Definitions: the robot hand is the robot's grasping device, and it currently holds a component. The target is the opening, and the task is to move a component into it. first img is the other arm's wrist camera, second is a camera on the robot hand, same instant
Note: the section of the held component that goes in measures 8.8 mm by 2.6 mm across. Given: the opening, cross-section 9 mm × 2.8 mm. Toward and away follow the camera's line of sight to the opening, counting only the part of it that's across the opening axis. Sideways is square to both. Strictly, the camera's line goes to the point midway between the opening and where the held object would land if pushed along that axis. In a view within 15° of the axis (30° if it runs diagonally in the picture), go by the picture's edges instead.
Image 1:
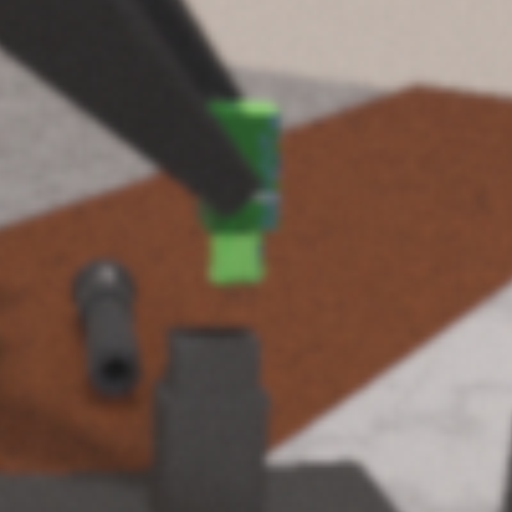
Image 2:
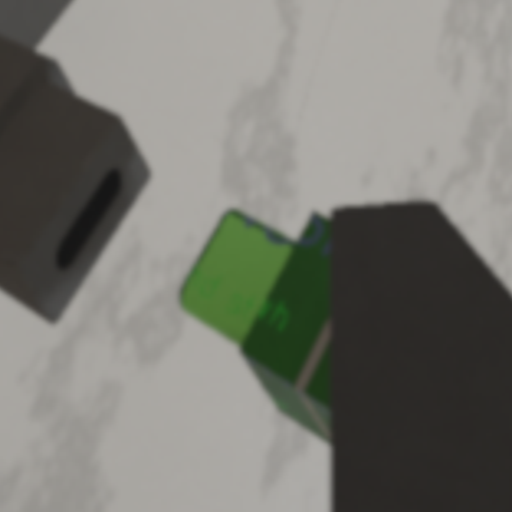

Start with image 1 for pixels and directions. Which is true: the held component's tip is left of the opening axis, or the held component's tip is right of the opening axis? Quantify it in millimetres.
3.4 mm right
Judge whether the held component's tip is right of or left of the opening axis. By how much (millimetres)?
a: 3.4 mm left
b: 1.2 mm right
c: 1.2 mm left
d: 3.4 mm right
d
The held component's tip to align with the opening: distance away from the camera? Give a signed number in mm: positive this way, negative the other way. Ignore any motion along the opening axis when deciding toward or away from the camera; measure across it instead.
2.0
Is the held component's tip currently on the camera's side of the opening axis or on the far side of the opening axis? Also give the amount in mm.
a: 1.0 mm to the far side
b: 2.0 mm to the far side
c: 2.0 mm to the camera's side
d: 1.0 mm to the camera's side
c
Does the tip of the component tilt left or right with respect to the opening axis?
Right
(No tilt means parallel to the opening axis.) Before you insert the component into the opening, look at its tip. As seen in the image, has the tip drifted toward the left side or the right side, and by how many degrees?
The right side, 2 degrees
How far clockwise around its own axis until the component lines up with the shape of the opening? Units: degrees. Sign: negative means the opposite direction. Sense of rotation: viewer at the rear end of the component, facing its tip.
3
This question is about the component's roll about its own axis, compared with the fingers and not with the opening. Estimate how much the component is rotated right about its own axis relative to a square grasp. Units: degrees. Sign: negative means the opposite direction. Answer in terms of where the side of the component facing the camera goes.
29
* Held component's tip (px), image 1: [236, 280]
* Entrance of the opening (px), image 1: [213, 332]
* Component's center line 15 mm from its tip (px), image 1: [238, 193]
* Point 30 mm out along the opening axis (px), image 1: [222, 162]
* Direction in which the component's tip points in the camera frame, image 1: [-0.03, 1.00, 0.07]
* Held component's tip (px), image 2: [208, 257]
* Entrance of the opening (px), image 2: [90, 218]
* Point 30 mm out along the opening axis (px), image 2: [382, 381]
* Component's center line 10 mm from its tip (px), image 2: [301, 312]
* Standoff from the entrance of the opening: 10.3 mm
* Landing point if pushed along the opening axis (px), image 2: [121, 210]
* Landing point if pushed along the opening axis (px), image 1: [233, 338]
